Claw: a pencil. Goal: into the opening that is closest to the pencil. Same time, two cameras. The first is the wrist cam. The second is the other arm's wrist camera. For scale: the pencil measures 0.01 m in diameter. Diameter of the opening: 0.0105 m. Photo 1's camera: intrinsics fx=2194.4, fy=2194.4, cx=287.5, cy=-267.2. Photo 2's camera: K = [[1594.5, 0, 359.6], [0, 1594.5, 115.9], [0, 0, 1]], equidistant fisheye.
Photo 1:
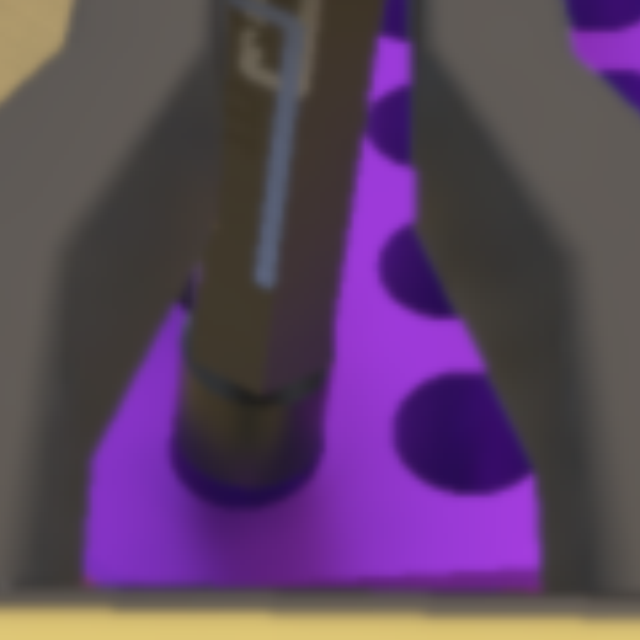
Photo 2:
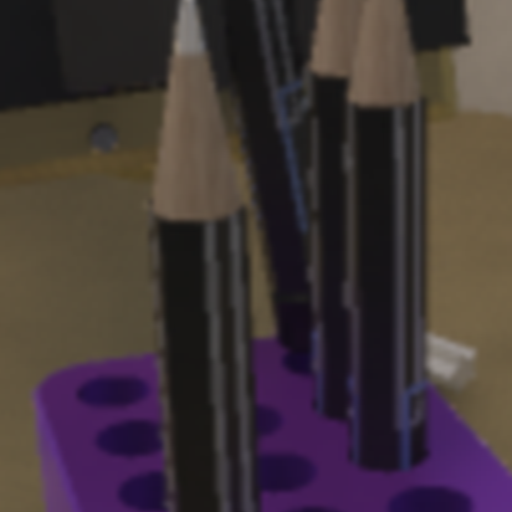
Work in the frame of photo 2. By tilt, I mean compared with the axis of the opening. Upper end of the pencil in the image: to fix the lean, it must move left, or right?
right

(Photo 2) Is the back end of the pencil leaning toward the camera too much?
Yes

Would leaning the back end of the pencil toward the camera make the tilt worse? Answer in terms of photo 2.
Yes

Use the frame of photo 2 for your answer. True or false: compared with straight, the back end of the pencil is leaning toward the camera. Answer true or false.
true

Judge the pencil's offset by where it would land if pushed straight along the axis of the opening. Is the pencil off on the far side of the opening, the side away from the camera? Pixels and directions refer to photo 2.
Yes

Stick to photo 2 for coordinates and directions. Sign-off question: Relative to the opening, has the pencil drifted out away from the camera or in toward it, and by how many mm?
Out away from the camera, 1.3 mm

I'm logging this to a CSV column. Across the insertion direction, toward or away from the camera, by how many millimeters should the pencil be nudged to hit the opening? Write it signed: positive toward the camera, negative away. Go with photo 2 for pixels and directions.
1.3
